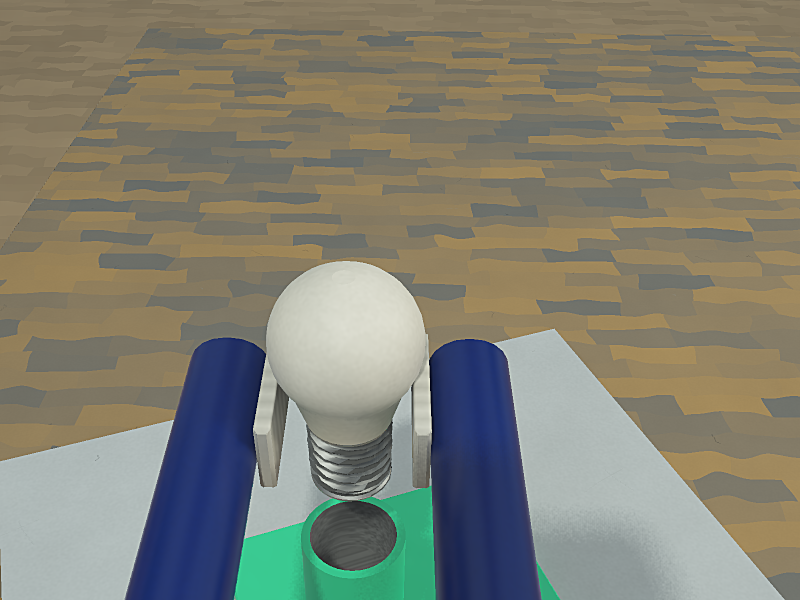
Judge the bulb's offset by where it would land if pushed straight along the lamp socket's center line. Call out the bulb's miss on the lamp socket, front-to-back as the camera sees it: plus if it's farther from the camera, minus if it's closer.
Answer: -1.1 mm
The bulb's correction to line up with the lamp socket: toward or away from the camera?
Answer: Away
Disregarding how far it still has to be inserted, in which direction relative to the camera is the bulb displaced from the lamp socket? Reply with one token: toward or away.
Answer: toward
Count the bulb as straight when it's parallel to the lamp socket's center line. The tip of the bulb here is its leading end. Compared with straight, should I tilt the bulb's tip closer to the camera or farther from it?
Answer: Closer to the camera.
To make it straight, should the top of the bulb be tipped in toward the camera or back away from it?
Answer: It should be tipped 2.0 degrees back away from the camera.
